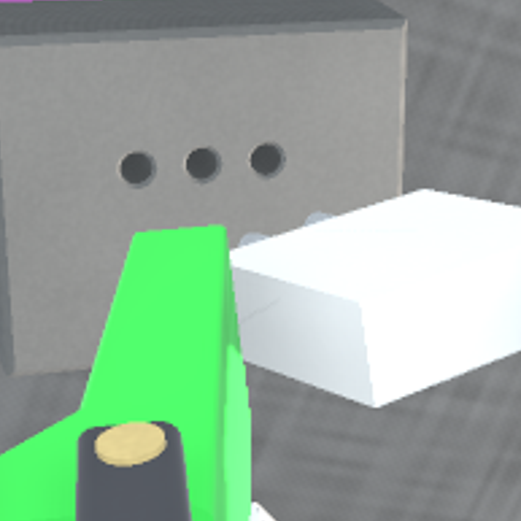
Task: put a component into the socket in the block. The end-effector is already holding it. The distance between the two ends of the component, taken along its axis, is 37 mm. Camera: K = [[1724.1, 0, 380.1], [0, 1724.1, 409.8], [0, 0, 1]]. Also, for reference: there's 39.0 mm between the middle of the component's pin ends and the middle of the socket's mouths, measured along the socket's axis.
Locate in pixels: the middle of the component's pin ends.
(251, 248)

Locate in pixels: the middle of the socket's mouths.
(202, 164)

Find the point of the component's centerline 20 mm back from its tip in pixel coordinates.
(370, 280)

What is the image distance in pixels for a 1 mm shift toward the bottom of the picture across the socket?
8.0

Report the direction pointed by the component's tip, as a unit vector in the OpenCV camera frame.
[-0.60, -0.22, 0.77]

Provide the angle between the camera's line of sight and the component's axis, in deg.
34

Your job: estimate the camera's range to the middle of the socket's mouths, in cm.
21.1 cm

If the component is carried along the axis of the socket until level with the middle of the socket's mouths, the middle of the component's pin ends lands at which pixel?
(169, 146)

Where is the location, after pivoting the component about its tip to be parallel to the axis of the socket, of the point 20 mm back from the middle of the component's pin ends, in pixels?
(307, 317)

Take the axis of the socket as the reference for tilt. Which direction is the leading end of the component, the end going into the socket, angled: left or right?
left

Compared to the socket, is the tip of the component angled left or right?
Left.

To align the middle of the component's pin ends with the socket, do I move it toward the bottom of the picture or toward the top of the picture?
down

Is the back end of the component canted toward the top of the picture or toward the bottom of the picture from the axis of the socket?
up

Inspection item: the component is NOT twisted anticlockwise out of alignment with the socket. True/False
False

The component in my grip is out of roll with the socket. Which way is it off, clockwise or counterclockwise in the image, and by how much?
Counterclockwise, by 7°.

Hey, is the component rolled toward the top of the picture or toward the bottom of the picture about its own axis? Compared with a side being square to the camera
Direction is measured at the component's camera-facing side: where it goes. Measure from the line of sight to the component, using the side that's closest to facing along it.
down
